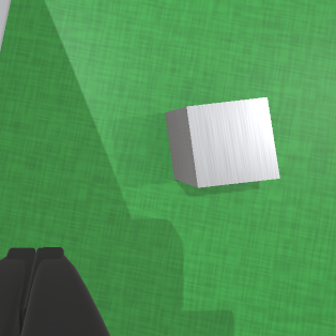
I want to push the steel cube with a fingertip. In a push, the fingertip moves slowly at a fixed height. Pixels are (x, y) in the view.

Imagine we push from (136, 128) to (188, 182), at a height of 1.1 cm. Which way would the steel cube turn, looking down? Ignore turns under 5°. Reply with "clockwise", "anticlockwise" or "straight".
anticlockwise
